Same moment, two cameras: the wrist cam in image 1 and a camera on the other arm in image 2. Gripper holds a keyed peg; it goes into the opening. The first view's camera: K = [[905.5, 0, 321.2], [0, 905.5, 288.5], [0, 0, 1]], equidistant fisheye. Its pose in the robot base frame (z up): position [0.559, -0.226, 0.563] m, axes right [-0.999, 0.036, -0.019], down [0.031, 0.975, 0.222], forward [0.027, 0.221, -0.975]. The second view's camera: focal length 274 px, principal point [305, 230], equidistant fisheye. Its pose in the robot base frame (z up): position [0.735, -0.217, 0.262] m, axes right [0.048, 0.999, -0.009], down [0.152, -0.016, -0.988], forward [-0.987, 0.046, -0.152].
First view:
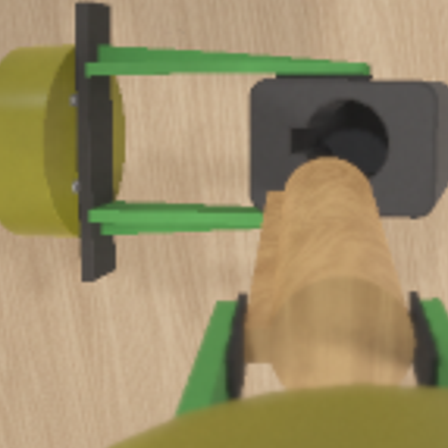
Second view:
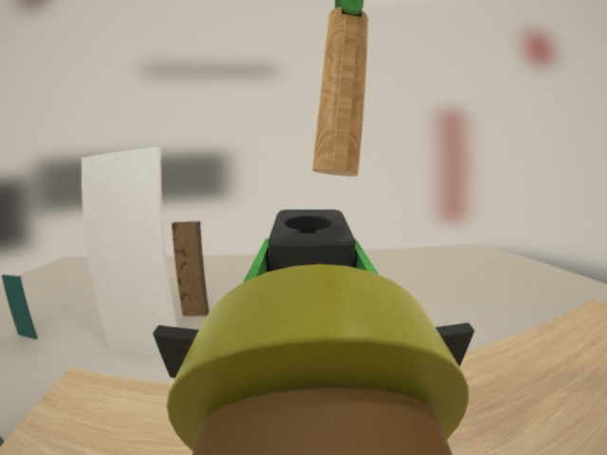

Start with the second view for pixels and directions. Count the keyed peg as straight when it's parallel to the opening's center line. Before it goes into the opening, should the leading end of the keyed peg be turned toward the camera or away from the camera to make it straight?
away
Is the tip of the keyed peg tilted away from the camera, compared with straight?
No
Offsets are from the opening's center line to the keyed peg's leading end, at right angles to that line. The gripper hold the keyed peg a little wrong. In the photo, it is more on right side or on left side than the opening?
Right side
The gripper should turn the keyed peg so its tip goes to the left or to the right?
So the tip goes to the right.
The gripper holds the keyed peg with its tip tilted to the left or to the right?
The tip is tilted to the left.
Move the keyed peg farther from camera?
No
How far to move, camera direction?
1.7 mm toward the camera.
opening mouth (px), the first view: [345, 142]
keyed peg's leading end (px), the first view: [327, 201]
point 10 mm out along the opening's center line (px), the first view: [339, 144]
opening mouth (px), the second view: [308, 222]
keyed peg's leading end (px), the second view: [335, 172]
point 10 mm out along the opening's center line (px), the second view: [308, 207]
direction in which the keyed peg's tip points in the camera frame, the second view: [-0.10, 0.99, 0.11]
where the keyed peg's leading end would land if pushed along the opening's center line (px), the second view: [333, 221]
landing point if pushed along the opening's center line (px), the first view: [346, 190]
